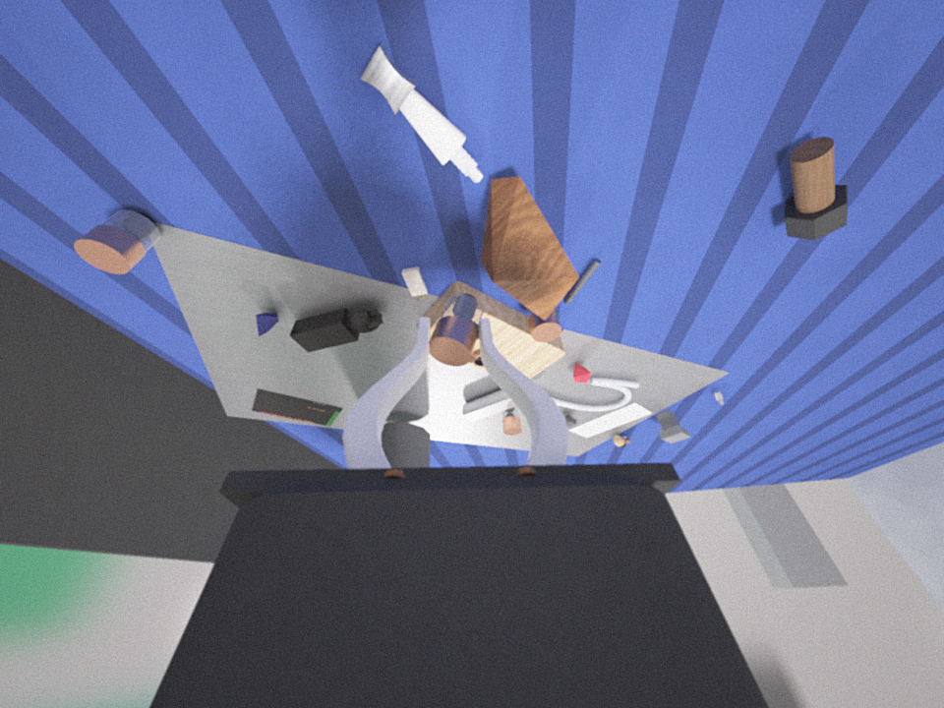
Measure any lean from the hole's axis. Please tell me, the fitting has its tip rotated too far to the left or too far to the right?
Too far to the right.
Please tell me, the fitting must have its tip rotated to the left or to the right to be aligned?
To the left.
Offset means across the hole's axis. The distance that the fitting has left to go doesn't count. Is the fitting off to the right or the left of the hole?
It's off to the left.
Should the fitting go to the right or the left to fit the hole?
It should go to the right.
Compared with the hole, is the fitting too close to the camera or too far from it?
Too close
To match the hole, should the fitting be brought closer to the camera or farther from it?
Farther
